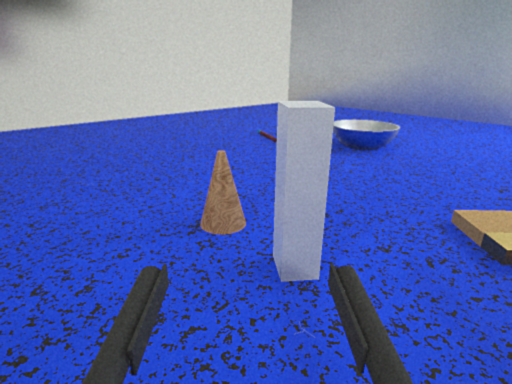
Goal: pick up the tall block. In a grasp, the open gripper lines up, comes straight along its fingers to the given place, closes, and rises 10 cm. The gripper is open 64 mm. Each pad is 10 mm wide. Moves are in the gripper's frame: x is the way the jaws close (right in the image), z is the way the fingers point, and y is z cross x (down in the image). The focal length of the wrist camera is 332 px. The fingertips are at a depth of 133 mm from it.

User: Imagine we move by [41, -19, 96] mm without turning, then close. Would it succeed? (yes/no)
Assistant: yes

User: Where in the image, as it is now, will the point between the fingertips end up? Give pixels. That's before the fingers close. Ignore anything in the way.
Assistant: [311, 162]

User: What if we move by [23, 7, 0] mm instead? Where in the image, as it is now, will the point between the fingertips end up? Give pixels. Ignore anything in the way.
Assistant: [305, 288]

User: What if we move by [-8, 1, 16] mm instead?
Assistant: [231, 255]

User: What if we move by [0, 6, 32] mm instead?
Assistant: [248, 245]

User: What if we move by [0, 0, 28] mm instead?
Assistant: [248, 238]
